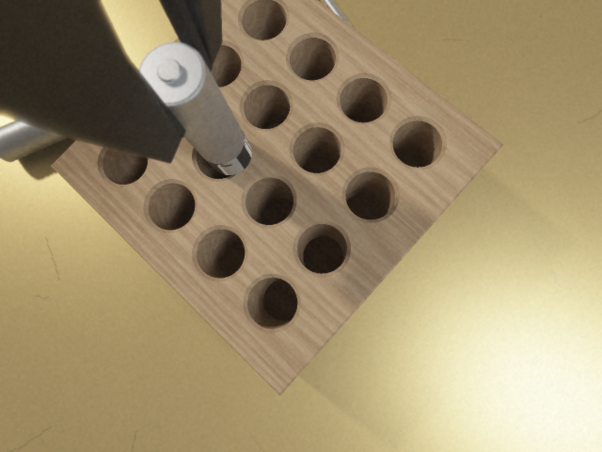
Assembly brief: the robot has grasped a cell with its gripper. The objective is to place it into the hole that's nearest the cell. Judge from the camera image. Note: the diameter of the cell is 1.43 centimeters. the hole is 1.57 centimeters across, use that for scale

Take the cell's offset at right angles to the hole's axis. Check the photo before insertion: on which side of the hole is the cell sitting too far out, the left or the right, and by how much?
The right, 3.9 mm

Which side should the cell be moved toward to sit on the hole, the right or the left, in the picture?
left
